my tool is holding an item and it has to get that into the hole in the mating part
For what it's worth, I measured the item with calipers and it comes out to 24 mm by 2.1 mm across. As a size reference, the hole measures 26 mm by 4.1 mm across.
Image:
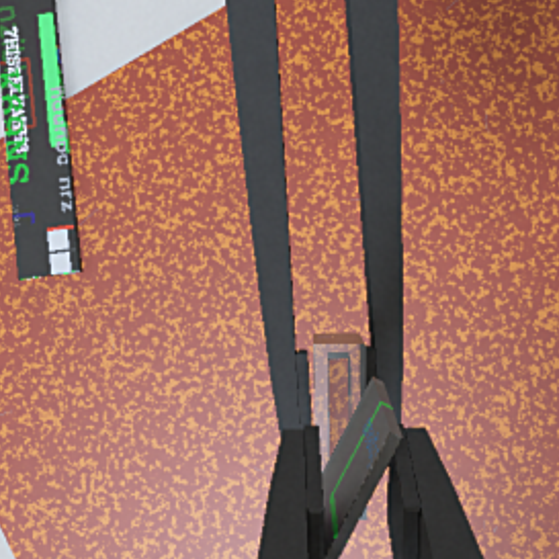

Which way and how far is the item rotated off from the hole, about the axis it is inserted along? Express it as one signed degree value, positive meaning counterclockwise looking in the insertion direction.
-28°

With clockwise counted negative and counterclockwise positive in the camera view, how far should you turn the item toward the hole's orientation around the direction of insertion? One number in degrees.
+28°

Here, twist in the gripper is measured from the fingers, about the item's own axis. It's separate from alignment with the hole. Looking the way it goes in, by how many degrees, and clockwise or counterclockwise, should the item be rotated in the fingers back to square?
It should be rotated 28° counterclockwise back to square.

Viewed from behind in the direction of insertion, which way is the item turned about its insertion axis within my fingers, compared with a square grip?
Clockwise

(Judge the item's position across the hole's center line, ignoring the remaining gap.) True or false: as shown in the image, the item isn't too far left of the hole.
True

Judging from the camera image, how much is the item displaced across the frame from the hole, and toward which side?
0.7 mm toward the right

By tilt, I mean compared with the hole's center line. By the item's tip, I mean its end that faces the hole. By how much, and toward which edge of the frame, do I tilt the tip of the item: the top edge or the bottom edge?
7° toward the bottom edge

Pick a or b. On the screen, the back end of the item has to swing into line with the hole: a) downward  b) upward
b
